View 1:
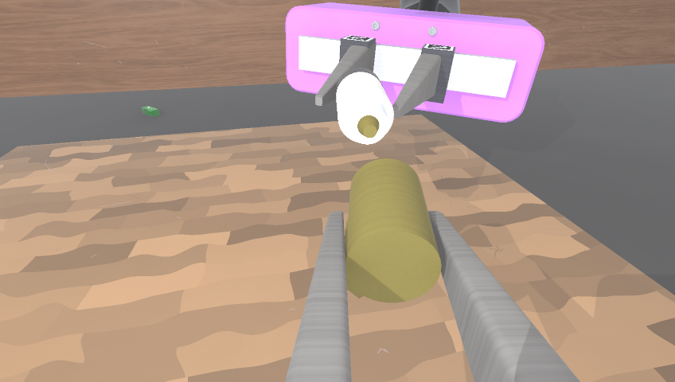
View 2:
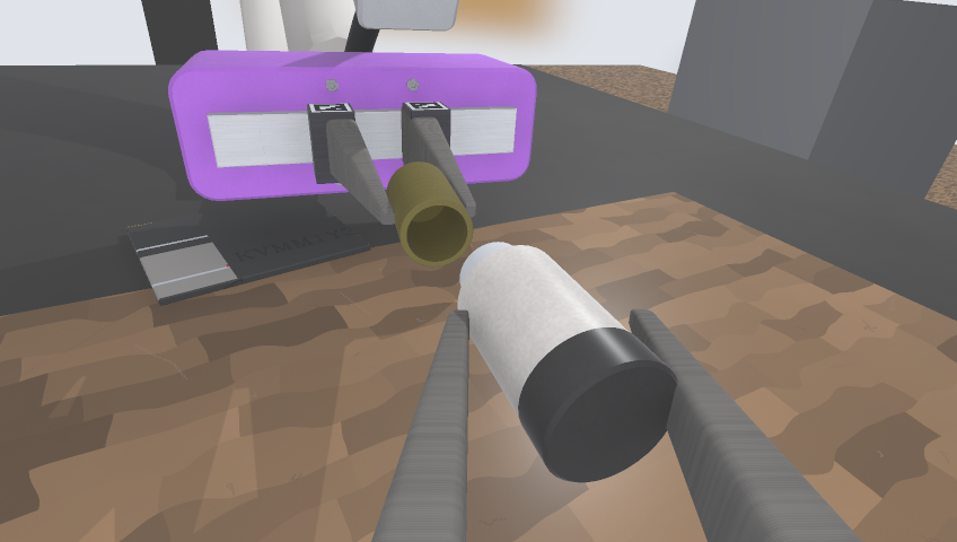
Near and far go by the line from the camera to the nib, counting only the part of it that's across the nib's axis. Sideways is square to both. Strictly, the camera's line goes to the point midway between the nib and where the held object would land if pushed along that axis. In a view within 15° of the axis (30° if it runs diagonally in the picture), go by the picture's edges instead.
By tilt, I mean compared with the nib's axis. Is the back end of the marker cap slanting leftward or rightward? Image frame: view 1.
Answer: It slants leftward.
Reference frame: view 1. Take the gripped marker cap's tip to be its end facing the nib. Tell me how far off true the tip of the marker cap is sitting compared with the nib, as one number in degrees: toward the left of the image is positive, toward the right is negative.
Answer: -5°
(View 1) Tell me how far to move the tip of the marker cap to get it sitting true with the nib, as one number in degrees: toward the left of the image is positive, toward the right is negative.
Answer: 5°
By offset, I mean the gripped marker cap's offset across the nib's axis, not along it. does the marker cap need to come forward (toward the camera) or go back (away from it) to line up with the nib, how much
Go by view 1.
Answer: forward, 6.3 mm
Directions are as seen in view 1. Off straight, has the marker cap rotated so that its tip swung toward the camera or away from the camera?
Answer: Away from the camera
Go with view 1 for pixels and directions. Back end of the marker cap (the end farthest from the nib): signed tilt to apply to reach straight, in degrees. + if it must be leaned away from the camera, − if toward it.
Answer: 2°
